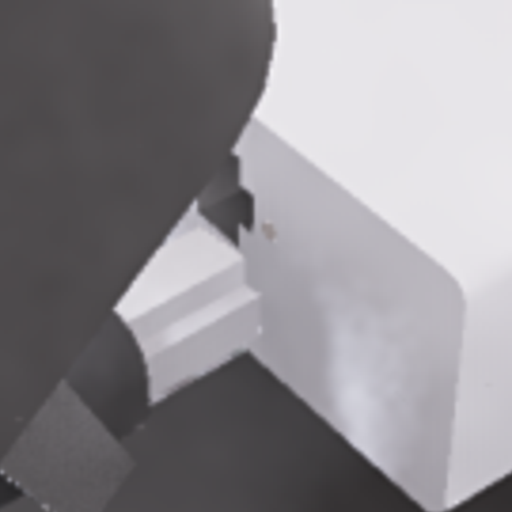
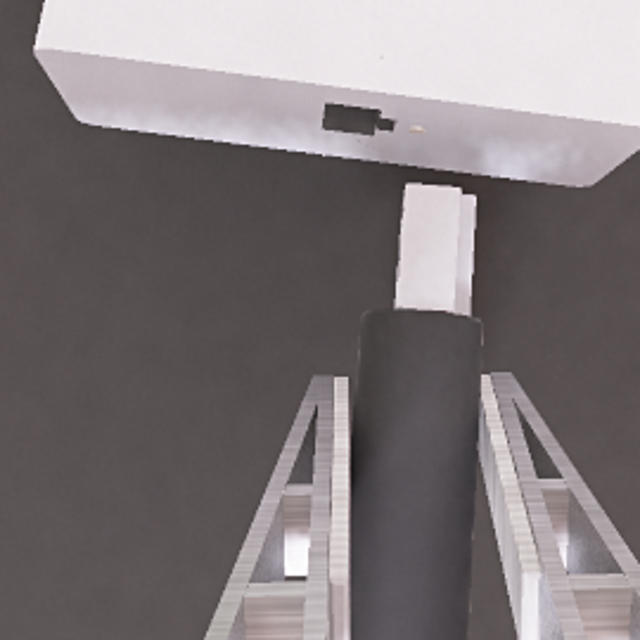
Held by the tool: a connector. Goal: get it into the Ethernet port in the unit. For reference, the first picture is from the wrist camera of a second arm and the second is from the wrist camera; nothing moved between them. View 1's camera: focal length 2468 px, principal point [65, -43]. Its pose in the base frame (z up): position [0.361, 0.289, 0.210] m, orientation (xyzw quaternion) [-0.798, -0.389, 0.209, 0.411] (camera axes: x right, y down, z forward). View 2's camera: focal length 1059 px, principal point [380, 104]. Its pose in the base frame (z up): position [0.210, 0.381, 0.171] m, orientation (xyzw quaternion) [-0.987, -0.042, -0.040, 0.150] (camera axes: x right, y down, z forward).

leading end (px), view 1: [225, 287]
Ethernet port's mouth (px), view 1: [218, 186]
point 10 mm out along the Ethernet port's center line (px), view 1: [141, 224]
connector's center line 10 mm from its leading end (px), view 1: [146, 330]
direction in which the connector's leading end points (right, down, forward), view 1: [0.80, -0.36, 0.49]
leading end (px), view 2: [430, 195]
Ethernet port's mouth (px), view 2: [350, 120]
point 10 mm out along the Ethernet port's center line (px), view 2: [341, 198]
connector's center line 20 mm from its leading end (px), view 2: [419, 359]
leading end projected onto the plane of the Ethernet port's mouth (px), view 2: [436, 134]
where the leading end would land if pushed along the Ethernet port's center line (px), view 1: [287, 255]

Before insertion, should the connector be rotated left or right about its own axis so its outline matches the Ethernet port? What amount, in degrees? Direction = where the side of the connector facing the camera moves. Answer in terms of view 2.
4° right

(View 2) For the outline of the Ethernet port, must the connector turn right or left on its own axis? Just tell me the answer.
right

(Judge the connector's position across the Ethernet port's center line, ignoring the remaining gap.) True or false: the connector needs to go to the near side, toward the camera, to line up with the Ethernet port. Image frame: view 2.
True

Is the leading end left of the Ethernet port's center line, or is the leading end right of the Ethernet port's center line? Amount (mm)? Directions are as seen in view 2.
10.9 mm right

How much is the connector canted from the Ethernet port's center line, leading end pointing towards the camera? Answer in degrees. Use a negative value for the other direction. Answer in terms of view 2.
0

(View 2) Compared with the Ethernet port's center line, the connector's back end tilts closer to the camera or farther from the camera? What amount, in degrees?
0°
